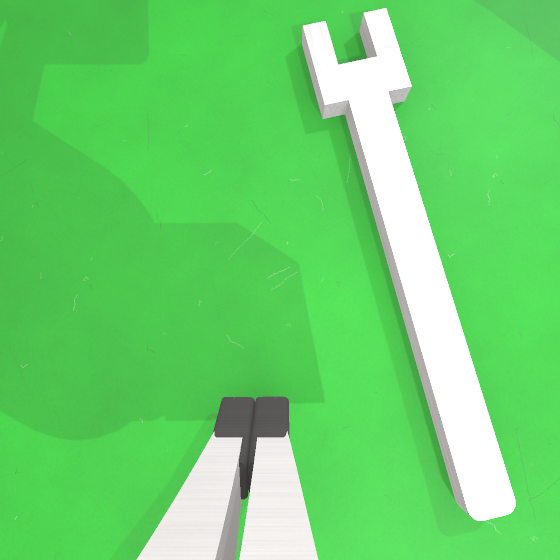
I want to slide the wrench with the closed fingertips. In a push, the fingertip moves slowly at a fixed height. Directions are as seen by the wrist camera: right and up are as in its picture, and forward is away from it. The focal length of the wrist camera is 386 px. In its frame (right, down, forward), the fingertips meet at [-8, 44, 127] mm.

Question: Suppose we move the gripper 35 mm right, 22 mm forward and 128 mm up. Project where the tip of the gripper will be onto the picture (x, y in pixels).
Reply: [350, 61]

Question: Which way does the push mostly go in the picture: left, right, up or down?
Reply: up

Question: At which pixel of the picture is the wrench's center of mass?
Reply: [400, 219]

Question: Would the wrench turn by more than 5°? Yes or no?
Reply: Yes
